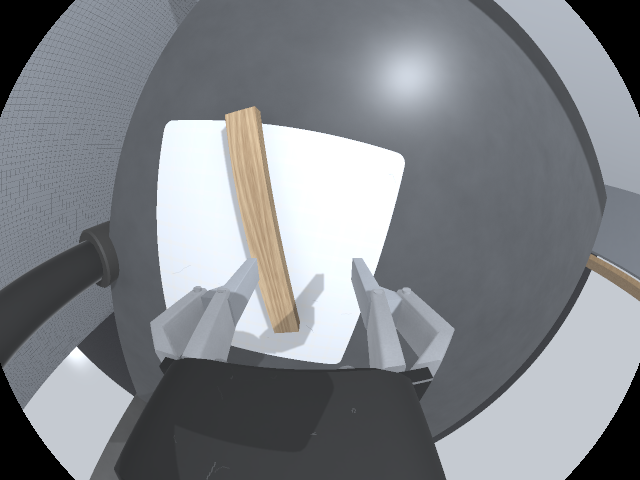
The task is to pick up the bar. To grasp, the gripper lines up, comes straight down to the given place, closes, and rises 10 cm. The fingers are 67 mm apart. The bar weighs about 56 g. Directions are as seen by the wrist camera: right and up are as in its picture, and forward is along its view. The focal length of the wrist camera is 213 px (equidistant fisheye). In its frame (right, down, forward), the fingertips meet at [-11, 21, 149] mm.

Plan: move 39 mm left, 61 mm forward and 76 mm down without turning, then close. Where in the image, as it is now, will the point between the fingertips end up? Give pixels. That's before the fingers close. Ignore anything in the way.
[272, 331]

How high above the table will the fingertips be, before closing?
12 mm

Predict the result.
It's held firmly, and lifts cleanly.
